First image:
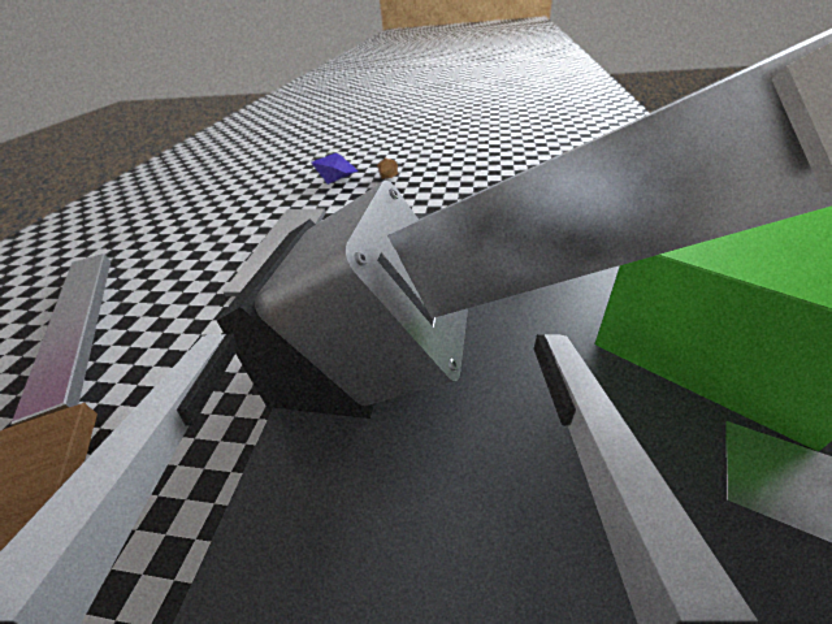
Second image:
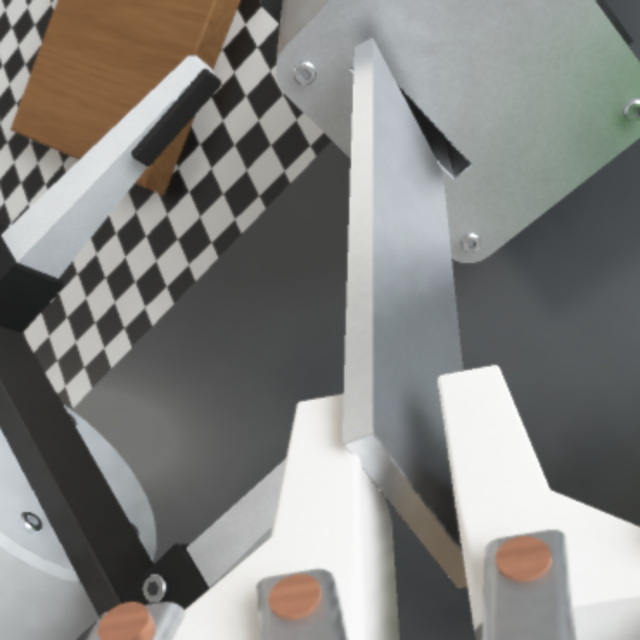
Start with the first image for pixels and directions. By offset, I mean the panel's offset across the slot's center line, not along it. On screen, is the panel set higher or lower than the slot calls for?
higher

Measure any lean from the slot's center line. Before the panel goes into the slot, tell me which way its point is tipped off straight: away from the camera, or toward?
Away

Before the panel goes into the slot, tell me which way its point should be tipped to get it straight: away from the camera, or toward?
Toward

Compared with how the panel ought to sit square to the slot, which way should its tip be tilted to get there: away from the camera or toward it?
Toward it

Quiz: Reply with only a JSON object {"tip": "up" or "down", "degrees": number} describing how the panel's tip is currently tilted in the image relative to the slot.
{"tip": "up", "degrees": 4.1}

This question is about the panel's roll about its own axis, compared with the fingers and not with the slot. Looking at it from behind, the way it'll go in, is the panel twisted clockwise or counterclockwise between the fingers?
counterclockwise

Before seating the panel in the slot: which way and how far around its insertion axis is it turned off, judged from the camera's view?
clockwise 15.0°

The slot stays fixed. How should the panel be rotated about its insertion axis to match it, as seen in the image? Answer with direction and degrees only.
counterclockwise 15.0 degrees

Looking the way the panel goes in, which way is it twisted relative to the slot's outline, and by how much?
Clockwise, 15.0°

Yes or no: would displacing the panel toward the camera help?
No

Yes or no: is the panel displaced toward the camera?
Yes

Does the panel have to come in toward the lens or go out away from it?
out
